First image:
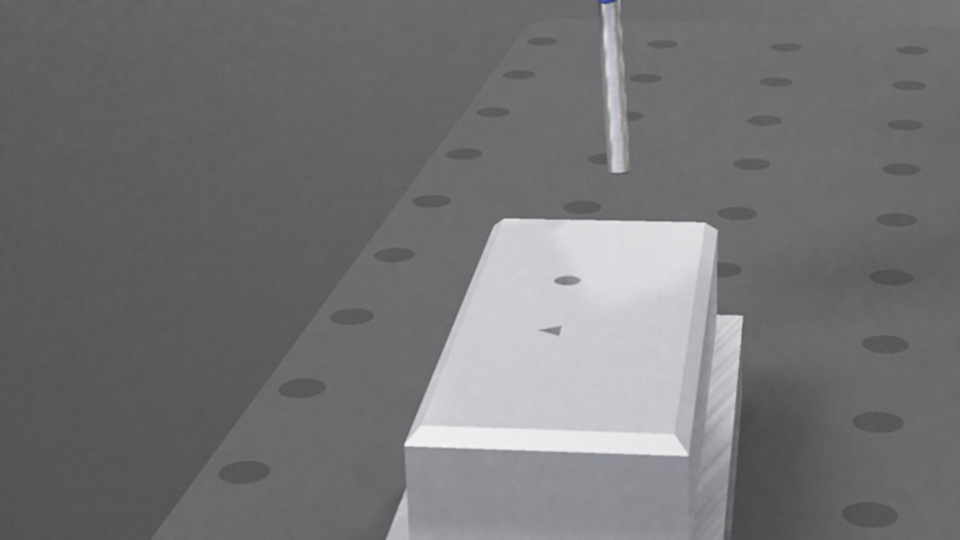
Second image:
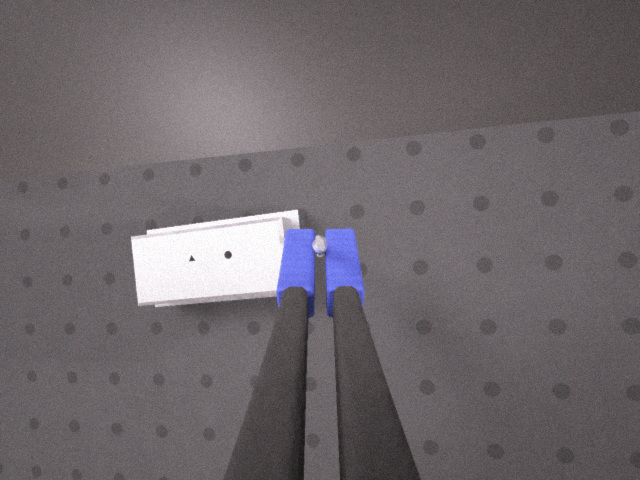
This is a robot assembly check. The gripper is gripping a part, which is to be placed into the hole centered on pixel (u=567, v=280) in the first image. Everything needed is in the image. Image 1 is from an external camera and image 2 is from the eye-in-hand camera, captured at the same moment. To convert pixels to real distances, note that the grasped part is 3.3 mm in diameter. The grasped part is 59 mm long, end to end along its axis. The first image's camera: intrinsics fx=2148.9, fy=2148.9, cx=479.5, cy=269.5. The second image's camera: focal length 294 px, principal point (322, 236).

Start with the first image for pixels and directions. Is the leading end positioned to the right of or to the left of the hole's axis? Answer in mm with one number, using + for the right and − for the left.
7
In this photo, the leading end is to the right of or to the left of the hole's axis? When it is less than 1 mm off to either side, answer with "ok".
right
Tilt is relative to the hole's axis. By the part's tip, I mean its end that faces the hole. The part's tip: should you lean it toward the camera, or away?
away
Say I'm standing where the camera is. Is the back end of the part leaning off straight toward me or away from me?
Away
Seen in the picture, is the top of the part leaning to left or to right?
left
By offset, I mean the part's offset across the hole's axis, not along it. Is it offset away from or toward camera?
Away
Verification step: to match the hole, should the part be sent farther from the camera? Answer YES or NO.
NO
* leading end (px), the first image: (619, 173)
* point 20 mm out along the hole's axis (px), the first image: (564, 136)
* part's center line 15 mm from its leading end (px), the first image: (613, 72)
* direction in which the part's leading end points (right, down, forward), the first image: [0.07, 0.98, 0.18]
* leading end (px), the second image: (320, 252)
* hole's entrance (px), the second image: (228, 254)
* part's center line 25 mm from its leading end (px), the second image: (320, 250)
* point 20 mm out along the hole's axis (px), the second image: (201, 258)
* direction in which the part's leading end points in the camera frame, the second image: [-0.01, 0.09, 1.00]
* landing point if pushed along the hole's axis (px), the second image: (320, 252)
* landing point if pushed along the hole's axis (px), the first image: (619, 182)
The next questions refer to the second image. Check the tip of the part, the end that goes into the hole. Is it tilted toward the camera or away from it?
Away from it
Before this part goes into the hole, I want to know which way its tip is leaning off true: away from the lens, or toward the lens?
Away from the lens
